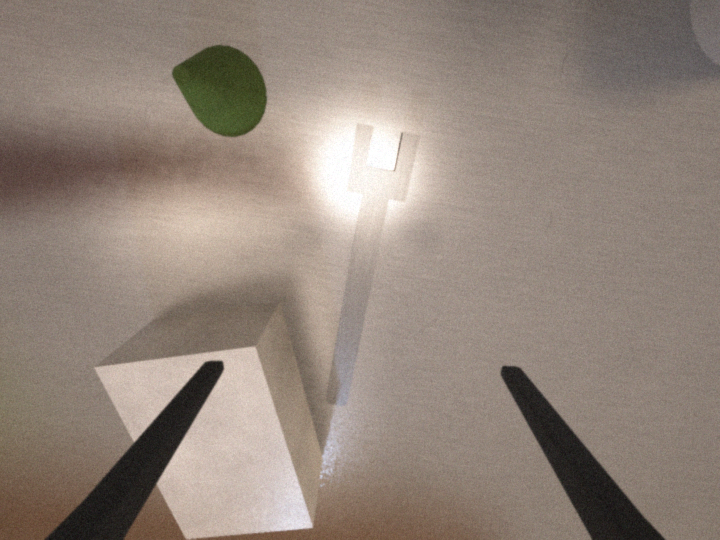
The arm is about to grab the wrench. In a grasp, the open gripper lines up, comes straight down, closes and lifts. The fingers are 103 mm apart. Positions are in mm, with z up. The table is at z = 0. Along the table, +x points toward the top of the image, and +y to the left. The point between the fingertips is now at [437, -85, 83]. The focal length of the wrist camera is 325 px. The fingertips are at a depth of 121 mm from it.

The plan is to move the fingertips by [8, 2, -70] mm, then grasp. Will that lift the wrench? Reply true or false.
false
